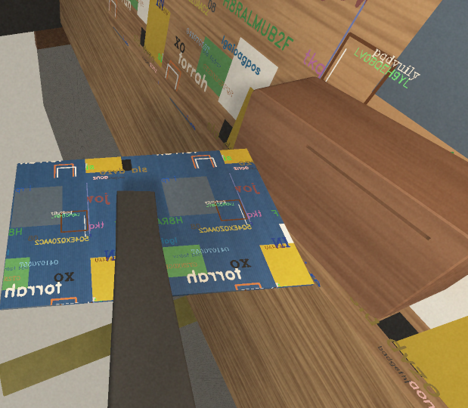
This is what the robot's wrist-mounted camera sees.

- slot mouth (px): x=359, y=185
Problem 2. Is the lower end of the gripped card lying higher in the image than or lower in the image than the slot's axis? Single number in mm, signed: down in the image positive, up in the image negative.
-2.1
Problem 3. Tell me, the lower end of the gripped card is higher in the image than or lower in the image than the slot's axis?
higher
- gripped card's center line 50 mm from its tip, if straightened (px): x=134, y=251
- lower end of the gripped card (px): x=275, y=206
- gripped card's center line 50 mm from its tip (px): x=122, y=217
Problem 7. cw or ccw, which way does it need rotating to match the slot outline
ccw
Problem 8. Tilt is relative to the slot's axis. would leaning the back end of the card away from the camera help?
no
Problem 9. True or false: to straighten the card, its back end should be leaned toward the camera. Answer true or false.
true
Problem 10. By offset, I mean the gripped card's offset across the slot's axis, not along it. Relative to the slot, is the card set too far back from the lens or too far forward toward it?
Too far forward toward the lens, 9.4 mm.
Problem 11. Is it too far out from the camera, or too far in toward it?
Too far in toward the camera, 9.4 mm.
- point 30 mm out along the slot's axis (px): x=296, y=206
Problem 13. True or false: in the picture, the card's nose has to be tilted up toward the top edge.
True
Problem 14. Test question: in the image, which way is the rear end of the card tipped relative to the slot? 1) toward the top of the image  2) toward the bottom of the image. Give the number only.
1
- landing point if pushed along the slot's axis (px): x=380, y=172
